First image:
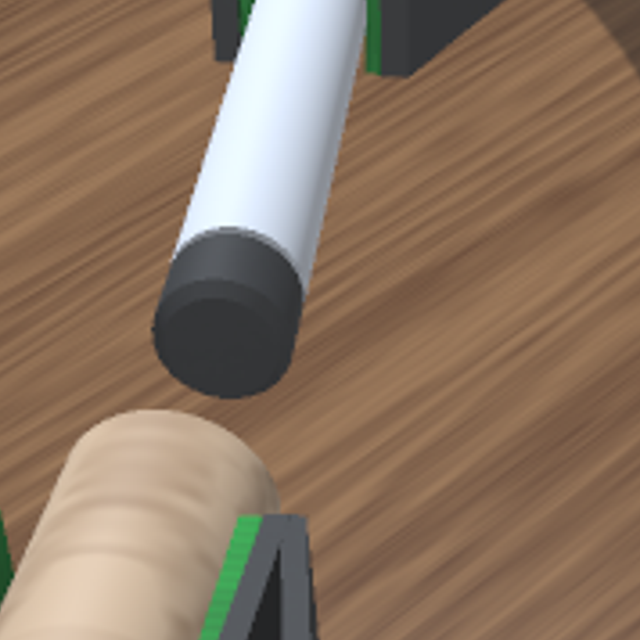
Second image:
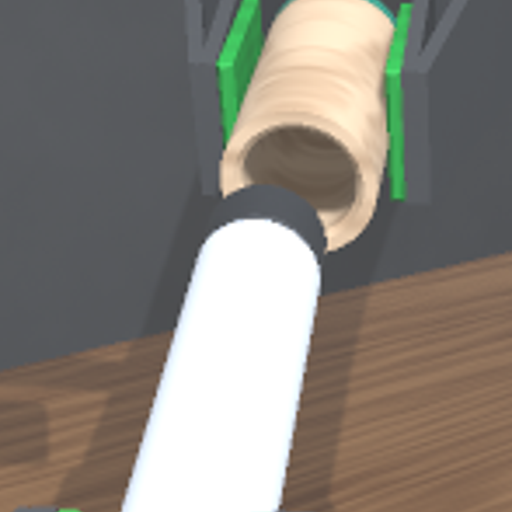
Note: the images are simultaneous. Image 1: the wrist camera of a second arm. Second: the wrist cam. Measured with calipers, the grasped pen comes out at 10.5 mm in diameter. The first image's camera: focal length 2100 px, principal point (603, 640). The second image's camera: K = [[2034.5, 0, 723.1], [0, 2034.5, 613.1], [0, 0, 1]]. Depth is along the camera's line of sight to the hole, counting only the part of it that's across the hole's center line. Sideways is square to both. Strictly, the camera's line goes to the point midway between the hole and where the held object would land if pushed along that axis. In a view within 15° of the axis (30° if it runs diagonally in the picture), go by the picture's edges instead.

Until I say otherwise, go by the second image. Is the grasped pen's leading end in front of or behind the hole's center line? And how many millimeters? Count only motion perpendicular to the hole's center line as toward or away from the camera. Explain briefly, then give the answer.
The second image: leading end at (268, 234), hole at (299, 184)
The first image: leading end at (220, 347), hole at (172, 502)
Let g be the gap along the axis, d the offset away from the second image's camera, and s the offset to the right in the second image
s ≈ -1.3 mm
In the second image it looks 5.2 mm out along the axis: 0.45 g + 0.89 d + 0.01 s = 5.2
In the first image it looks 12.0 mm out along the axis: 0.61 g - 0.59 d - 0.53 s = 12.0
Solving: g = 16.3 mm, d = -2.4 mm
=> In front, 2.4 mm

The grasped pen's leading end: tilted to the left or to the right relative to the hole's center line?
Left

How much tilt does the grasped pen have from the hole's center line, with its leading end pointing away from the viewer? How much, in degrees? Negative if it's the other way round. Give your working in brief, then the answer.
If it were straight, the grasped pen would be seen about 28° from end-on
It's seen about 25° from end-on
Its rear end leans 28 - 25 = 3° toward the viewer, so its leading end points away from the viewer
=> +3
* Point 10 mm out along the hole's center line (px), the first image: (201, 423)
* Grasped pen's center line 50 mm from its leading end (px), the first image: (301, 50)
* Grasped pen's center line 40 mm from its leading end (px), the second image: (213, 460)
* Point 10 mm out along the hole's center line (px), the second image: (285, 230)
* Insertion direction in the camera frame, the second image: [-0.04, -0.60, 0.80]
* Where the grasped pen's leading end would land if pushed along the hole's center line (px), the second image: (292, 158)
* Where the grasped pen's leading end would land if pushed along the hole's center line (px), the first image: (174, 471)
